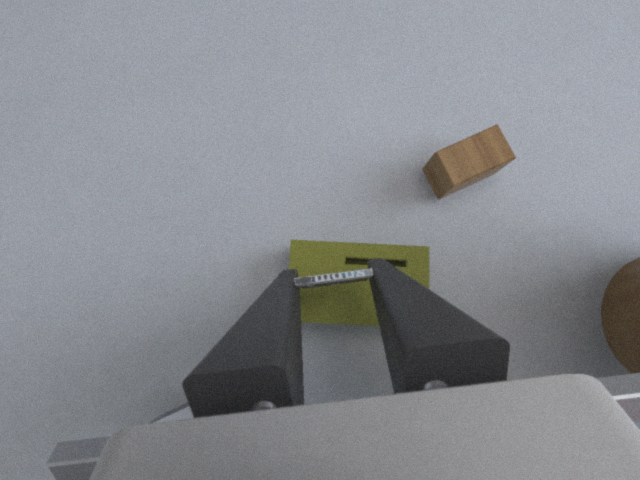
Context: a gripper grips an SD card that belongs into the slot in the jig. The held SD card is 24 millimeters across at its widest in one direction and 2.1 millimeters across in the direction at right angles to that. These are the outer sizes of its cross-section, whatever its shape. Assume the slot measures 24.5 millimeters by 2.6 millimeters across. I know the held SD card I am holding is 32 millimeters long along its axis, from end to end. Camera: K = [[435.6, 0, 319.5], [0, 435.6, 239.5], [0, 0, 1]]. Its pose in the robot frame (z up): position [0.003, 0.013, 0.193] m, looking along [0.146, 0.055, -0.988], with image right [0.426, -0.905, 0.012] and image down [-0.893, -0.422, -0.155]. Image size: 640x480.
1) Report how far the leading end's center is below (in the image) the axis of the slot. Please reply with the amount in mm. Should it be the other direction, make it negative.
8
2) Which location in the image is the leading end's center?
(334, 282)
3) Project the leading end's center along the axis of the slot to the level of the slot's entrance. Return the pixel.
(333, 283)
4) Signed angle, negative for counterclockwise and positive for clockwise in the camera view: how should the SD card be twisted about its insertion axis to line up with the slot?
10°
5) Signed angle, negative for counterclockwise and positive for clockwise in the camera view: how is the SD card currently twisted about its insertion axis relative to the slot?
-10°
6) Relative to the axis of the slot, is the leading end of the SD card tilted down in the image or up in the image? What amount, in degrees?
up, 1 degree
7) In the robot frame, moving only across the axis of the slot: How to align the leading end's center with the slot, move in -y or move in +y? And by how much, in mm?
-y, 12 mm
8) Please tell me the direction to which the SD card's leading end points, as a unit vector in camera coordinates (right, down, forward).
[0.04, 0.15, 0.99]
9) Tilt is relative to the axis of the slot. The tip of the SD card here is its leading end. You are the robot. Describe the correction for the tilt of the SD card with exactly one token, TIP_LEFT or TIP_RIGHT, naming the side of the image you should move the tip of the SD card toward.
TIP_LEFT
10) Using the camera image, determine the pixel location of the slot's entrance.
(375, 262)
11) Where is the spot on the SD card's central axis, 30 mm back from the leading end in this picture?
(333, 277)
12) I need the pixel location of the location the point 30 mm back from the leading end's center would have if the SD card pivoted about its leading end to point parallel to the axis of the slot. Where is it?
(338, 276)
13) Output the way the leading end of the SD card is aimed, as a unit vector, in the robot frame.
[0.03, -0.04, -1.00]
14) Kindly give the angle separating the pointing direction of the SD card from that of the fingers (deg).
36 degrees
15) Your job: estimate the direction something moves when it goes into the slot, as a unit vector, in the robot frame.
[0.00, 0.00, -1.00]
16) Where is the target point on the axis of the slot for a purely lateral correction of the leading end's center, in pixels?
(378, 260)
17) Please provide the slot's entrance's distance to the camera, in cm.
17.6 cm
